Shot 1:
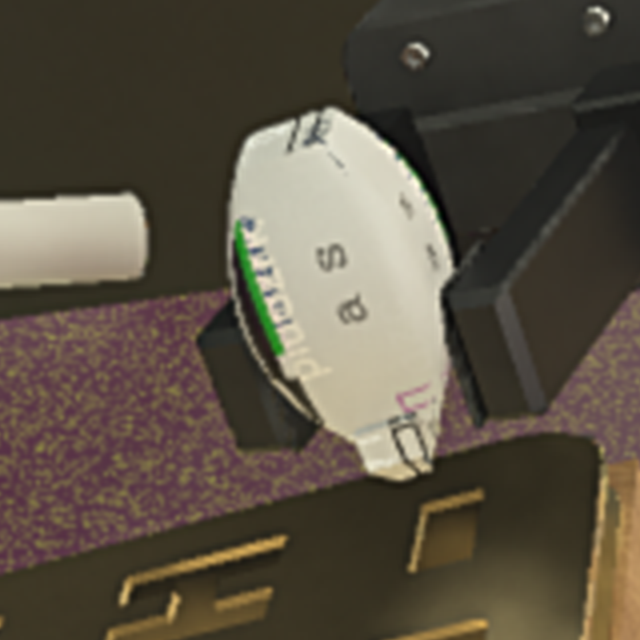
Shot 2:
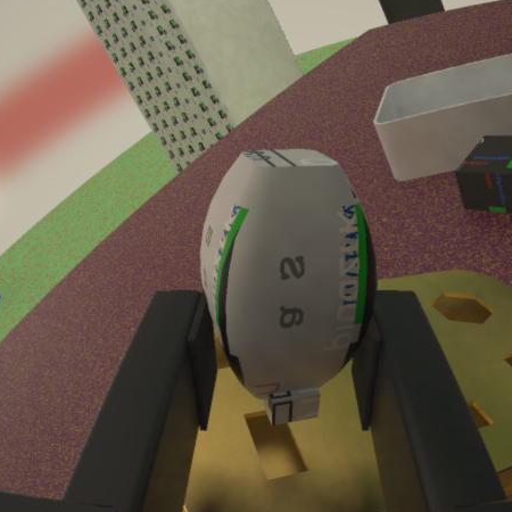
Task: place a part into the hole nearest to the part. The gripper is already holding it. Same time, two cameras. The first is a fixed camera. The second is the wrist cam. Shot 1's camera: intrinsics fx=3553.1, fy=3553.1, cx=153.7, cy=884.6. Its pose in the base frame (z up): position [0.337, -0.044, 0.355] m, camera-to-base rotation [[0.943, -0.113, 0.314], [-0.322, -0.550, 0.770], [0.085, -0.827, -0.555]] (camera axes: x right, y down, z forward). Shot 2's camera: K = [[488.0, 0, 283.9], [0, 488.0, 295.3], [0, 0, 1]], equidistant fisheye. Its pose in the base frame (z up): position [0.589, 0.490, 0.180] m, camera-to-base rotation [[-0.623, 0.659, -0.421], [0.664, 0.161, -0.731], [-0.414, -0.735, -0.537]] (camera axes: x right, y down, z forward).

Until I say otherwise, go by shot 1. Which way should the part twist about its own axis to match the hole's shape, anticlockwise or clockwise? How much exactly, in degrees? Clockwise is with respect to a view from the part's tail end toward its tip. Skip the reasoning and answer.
0°
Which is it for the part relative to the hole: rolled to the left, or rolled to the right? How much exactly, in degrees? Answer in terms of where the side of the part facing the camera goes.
0°
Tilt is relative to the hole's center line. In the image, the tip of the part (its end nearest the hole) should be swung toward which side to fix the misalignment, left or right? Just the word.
left
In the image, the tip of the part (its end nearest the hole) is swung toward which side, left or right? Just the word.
right
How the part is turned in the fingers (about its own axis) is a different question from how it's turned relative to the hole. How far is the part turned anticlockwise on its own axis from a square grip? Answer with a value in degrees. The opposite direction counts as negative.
+17
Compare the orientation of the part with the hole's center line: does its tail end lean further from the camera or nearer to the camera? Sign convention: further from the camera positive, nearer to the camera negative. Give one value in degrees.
+1
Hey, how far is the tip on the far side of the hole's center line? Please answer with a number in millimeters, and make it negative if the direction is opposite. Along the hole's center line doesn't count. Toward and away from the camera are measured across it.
+1.3
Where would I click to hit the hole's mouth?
x=446, y=530
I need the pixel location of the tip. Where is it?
x=417, y=458
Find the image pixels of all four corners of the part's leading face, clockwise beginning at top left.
x=406, y=446, x=436, y=436, x=429, y=470, x=398, y=480
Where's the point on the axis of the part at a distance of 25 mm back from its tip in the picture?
x=361, y=319
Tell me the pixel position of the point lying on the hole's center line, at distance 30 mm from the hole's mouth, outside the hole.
x=386, y=364
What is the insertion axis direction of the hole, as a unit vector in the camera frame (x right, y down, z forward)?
[0.35, 0.81, 0.46]
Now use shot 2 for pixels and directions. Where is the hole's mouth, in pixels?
x=274, y=440
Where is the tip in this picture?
x=278, y=404
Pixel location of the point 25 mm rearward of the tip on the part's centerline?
x=282, y=310
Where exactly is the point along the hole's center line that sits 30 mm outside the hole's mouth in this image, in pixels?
x=272, y=340
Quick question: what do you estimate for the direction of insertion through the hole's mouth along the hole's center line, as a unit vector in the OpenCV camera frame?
[0.00, 0.88, 0.47]
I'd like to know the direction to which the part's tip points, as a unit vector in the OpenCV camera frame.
[-0.04, 0.89, 0.46]
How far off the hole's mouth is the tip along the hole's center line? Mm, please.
12.8 mm
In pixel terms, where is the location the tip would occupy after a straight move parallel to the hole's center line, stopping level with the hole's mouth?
x=278, y=443
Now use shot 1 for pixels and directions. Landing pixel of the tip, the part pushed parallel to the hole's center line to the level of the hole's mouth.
x=443, y=528
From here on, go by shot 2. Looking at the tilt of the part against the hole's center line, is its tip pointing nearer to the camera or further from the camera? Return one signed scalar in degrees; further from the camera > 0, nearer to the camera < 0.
0
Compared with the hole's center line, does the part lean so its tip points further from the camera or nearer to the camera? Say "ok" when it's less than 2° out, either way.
ok
